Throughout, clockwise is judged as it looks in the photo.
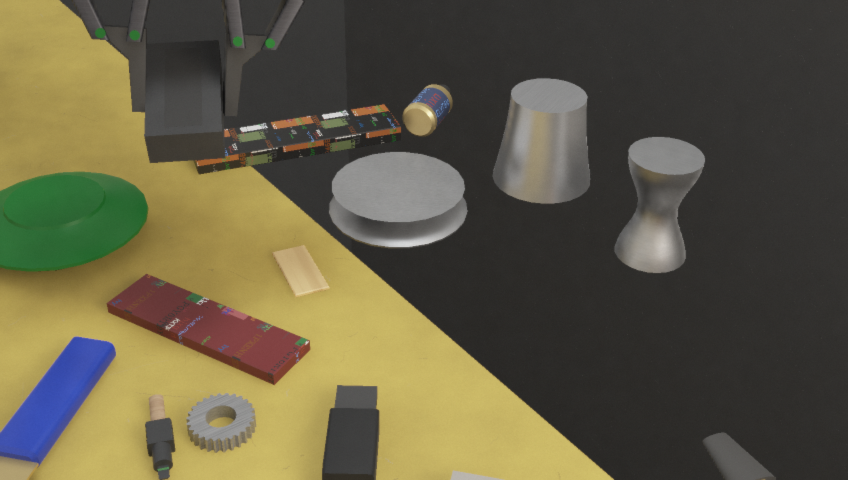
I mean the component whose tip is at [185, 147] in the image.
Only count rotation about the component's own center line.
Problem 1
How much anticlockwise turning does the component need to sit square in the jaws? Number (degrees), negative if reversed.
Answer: -8.2
